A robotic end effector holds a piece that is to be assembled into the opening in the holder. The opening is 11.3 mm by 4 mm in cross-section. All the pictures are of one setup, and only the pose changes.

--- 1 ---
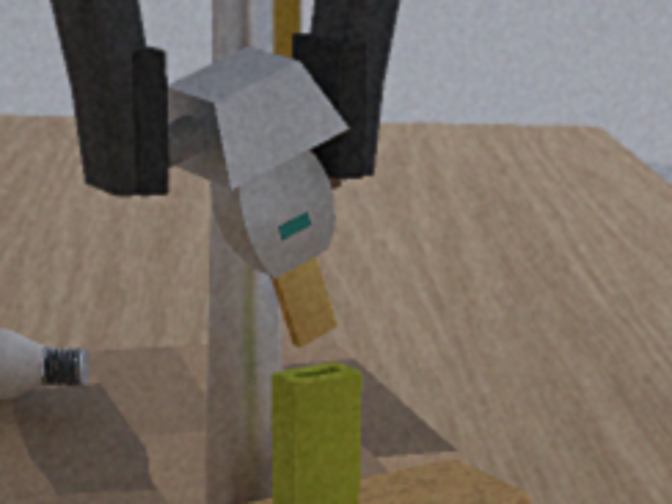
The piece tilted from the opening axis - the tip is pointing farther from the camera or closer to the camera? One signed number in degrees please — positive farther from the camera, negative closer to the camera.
+13.5
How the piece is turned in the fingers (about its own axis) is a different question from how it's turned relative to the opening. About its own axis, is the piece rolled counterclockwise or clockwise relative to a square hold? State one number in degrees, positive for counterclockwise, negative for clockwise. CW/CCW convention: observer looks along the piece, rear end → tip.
+3.3
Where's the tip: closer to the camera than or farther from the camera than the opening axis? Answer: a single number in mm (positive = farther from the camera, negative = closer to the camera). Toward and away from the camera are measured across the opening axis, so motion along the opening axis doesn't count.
-29.0
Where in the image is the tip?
(315, 335)

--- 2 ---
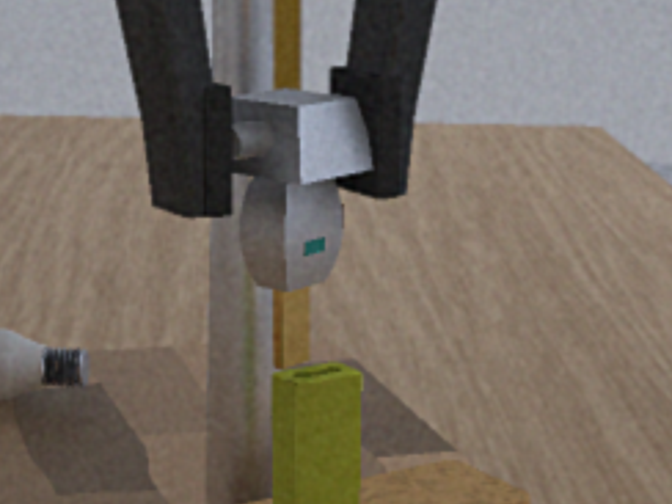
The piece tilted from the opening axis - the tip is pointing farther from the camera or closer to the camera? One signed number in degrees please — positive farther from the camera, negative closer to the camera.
0.0
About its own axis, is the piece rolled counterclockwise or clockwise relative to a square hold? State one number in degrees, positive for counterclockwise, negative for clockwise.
+19.2
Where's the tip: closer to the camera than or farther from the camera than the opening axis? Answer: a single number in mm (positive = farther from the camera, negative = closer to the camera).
-7.3
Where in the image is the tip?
(291, 363)

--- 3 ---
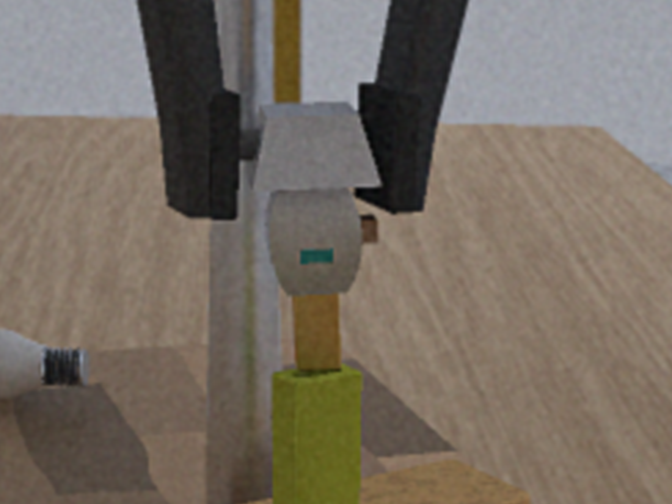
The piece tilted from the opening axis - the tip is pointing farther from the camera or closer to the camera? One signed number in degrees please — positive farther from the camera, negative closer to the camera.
+0.2
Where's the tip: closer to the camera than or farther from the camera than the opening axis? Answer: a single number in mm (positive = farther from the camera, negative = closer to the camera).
+1.7
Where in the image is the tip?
(318, 368)

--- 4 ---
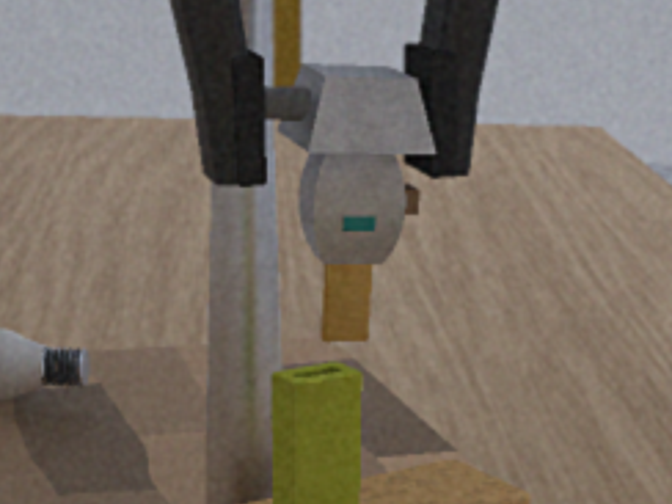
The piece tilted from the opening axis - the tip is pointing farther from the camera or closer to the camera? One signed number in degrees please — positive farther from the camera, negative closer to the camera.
0.0
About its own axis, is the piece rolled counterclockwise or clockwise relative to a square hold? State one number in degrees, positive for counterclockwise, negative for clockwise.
0.0
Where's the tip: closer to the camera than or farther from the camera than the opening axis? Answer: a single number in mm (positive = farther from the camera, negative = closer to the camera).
-9.0
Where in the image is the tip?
(344, 340)

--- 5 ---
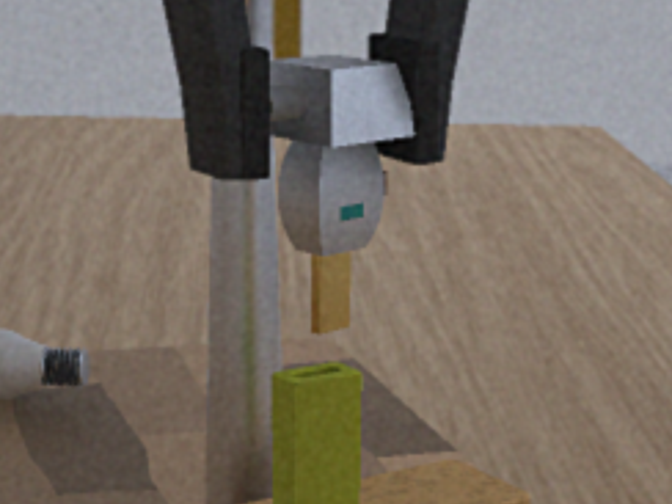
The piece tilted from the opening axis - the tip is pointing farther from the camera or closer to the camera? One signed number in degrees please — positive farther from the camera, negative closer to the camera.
0.0
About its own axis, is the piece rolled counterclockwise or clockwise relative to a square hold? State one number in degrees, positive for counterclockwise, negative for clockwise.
+13.4
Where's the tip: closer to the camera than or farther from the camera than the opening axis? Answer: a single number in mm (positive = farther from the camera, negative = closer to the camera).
-4.6
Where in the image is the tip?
(330, 329)

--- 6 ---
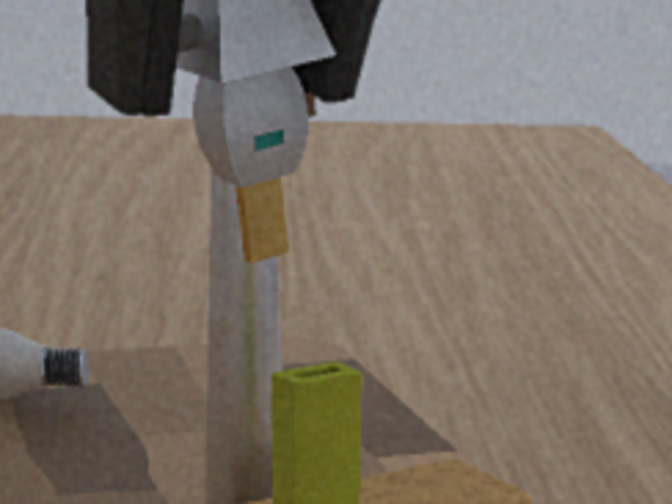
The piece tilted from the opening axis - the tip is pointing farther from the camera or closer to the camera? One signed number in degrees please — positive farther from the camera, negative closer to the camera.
+7.3
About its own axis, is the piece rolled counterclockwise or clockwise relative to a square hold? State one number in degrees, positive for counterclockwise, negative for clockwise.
+0.2
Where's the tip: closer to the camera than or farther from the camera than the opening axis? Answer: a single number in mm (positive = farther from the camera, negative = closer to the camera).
-6.1
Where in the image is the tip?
(267, 256)

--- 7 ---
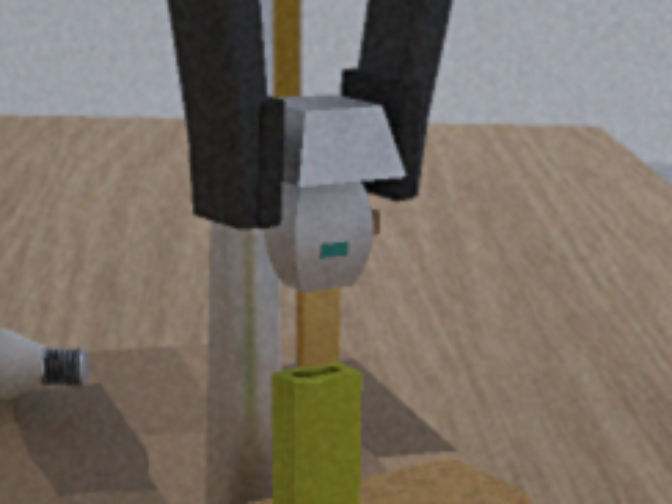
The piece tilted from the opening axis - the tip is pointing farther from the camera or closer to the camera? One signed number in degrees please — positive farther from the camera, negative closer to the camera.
0.0
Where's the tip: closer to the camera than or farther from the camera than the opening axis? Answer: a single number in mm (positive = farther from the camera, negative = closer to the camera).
-0.3
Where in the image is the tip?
(317, 363)
